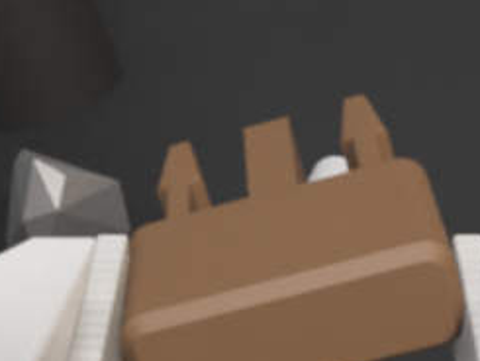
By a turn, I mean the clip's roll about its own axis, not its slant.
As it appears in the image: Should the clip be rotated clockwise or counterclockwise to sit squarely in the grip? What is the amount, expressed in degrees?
Clockwise, 15°
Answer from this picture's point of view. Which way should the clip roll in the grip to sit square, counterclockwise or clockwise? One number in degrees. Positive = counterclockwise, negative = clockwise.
-15
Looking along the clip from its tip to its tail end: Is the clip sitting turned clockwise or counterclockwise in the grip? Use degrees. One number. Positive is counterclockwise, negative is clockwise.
-15
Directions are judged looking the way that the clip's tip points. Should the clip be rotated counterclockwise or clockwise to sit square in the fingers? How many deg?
Clockwise, 15°
